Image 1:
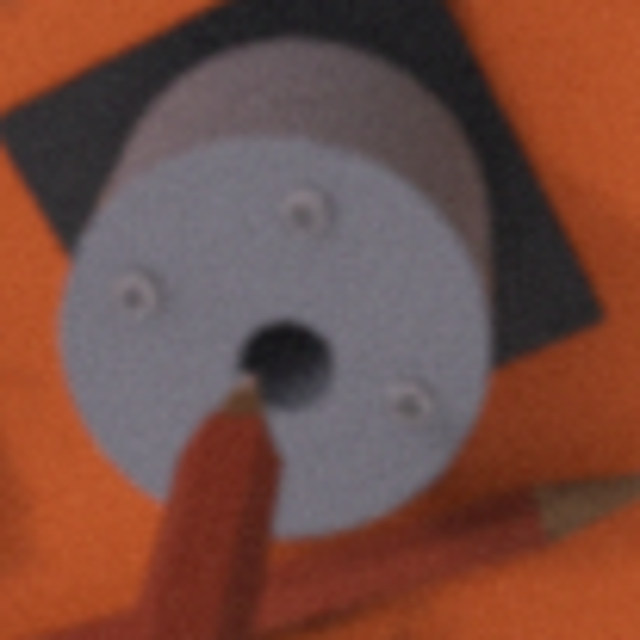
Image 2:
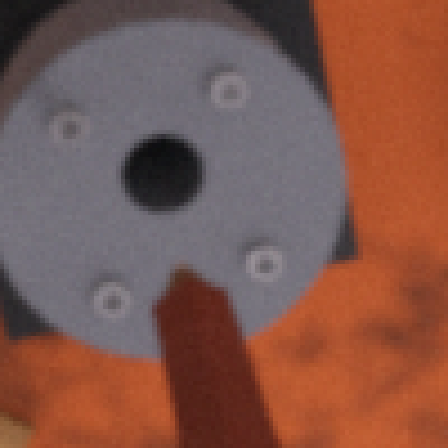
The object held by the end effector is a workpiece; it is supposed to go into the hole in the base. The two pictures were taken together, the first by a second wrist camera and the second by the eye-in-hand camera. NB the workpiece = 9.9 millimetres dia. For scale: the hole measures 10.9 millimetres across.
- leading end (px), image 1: (249, 379)
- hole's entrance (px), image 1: (286, 366)
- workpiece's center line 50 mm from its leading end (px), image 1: (199, 601)
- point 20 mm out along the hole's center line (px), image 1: (272, 439)
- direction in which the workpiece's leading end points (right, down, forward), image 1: [0.19, -0.44, 0.88]
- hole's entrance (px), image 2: (163, 174)
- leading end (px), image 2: (179, 265)
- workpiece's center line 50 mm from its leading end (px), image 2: (221, 420)
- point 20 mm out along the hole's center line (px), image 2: (176, 210)
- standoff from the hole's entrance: 20 mm
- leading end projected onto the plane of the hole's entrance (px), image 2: (166, 224)
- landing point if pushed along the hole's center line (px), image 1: (265, 310)

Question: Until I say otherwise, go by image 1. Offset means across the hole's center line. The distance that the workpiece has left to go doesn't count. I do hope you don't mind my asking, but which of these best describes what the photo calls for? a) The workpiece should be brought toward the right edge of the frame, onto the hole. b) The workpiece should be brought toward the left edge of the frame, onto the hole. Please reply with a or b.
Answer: a

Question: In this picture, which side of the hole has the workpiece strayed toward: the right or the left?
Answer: It has strayed toward the left.

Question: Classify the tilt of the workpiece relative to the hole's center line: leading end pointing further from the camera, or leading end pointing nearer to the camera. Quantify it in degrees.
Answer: further, 1°

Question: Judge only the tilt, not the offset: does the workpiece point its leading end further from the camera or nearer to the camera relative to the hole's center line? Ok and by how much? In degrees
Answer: further, 1°

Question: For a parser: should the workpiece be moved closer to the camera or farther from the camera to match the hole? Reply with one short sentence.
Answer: It should be moved farther from the camera.
